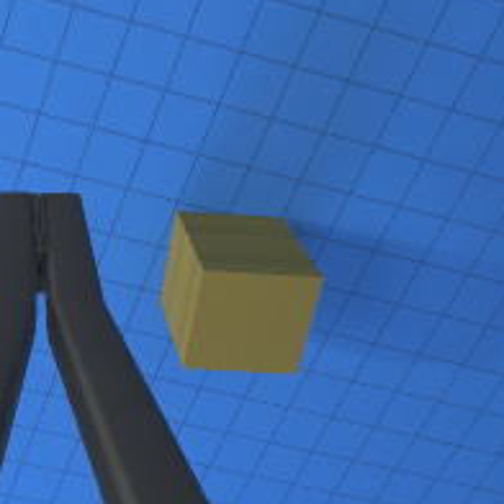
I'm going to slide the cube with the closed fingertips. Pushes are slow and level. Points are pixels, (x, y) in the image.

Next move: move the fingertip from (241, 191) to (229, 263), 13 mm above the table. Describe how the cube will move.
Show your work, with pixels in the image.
In the image, it goes mostly down.
The center of mass is at (234, 289). Projected to the push's height, it's at (228, 277).
The push's line passes through the center of mass.
Pushing down, through the center of mass, slides it with almost no turn.
Answer: It slides along with almost no turn.
